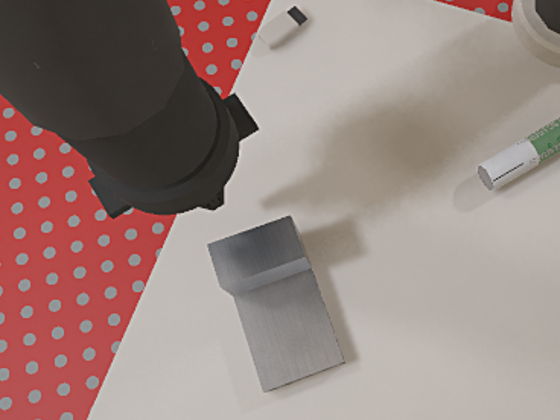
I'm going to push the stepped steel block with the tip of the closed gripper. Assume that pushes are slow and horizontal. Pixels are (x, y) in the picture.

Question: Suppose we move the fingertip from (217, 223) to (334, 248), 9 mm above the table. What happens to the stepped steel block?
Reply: It slides, and turns clockwise by about 25° (seen from above).
